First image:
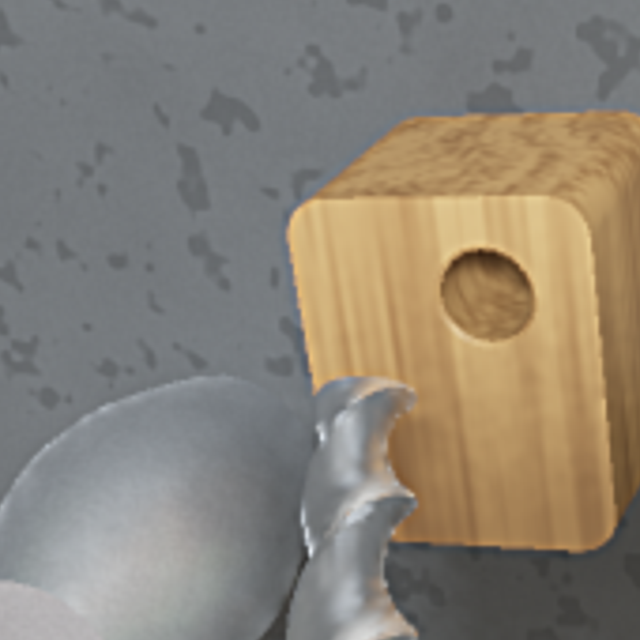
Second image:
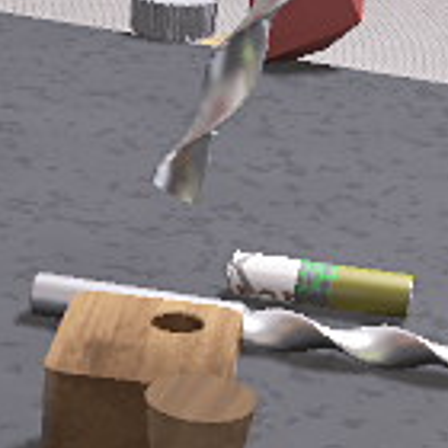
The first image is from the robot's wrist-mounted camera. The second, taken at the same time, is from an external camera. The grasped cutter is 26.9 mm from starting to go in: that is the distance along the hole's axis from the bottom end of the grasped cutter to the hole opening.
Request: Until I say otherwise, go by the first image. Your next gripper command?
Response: Swing the grasped cutter's tail end 20.5° left and 4.9° down in the image, pivoting on its leading end. Move the grasped cutter 3.0 mm right. Then guide it straight in.

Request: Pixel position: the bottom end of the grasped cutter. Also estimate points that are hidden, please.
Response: [366, 397]

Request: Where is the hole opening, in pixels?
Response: [484, 297]

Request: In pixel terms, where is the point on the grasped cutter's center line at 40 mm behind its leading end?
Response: [355, 578]

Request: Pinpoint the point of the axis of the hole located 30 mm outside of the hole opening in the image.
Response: [383, 414]

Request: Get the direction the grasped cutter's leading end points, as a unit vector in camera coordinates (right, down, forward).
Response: [0.00, -0.49, 0.87]

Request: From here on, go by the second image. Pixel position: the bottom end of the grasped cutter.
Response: [172, 190]

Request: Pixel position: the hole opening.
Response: [176, 321]

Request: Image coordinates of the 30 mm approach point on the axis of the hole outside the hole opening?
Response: [188, 178]

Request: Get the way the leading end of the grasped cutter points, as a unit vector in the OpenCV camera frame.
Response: [-0.43, 0.80, 0.42]

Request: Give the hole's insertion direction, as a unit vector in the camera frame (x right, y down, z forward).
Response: [-0.08, 0.89, 0.46]

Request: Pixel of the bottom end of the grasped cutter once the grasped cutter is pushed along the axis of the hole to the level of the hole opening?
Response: [162, 319]

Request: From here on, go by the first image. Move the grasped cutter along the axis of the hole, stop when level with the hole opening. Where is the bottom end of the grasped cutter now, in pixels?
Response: [458, 295]
